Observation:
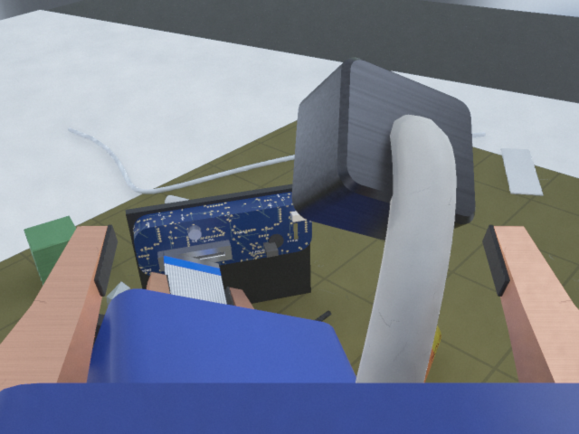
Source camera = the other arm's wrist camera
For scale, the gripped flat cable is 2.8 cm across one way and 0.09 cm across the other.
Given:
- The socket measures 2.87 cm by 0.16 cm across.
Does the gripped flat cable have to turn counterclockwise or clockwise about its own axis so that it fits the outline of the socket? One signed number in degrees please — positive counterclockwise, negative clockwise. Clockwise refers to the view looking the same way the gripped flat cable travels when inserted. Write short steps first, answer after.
Across its leading end, its midline runs from [164, 251] to [217, 264]
Matched to the socket, that would run from [162, 262] to [219, 253]
So it's rolled about 27° clockwise
Answer: 27
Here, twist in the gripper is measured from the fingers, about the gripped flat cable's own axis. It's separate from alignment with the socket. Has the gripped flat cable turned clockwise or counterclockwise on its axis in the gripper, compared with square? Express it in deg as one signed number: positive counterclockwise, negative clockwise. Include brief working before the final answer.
Across its leading end, its midline runs from [164, 251] to [217, 264]
Square in the fingers, that would run from [164, 251] to [217, 264]
So it's rolled about 0°
Answer: 0
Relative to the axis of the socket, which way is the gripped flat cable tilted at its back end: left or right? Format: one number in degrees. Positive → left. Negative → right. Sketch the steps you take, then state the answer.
Leading end at [191, 258]
30 mm back along its center line: [197, 296]
If it were straight, that would be at [198, 296]
The difference has a component of 1.3 px left
At about 2.27 px/mm, that's 1.3 / 2.27 = 0.6 mm
Its back end leans asin(0.6 / 30) = 1° that way, so its leading end points right
Answer: 1
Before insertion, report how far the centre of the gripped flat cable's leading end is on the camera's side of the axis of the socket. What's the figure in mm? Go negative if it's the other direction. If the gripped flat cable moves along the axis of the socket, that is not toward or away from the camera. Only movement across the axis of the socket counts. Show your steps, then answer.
Leading end at [191, 258], socket at [195, 258]
Gap along the axis ≈ 1.0 mm
Pushed straight in, it lands at [191, 256]
Its miss has a component of 2.4 px towards the camera
Scale that way ≈ 1.66 px/mm
Offset = 2.4 / 1.66 = 1.4 mm
Answer: 1.4
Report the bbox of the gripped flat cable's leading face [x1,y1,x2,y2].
[163, 251, 217, 264]
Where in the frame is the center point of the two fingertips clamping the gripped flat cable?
[196, 285]
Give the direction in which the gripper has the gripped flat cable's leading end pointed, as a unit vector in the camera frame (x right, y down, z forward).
[-0.21, -0.53, 0.82]
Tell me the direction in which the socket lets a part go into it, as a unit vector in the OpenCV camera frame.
[-0.23, -0.53, 0.82]
